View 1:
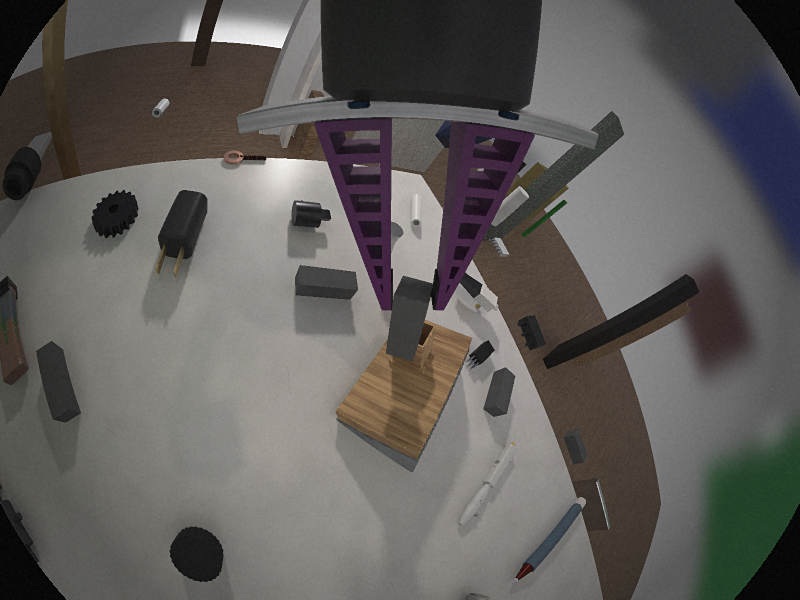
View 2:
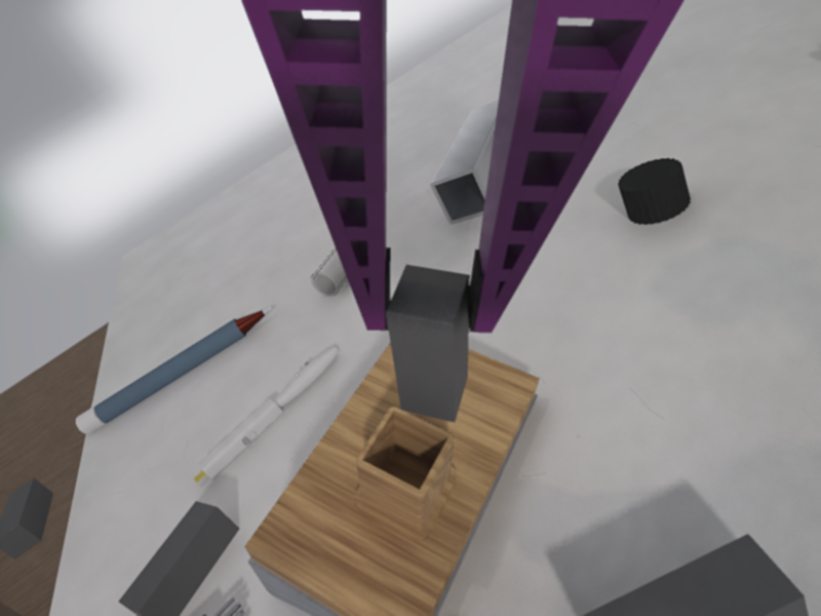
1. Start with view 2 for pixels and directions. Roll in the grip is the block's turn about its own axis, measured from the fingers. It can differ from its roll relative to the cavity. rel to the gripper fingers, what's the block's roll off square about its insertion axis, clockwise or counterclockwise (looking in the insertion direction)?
clockwise
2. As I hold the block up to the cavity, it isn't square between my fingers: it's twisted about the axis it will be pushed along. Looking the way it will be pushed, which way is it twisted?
Clockwise
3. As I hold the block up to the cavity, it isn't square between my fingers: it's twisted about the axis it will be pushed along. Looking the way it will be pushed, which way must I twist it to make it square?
Counterclockwise
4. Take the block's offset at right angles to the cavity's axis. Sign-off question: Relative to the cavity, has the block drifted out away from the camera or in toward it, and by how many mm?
Out away from the camera, 15.0 mm
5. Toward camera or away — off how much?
15.0 mm away from the camera.
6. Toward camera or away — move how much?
15.0 mm toward the camera.
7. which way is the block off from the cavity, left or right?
right
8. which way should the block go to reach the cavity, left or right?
left
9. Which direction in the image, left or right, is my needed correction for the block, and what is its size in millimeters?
Left, 7.1 mm
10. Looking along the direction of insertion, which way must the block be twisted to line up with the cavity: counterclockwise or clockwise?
clockwise
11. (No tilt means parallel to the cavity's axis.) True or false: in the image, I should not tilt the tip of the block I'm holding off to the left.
False
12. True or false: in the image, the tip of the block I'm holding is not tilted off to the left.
True
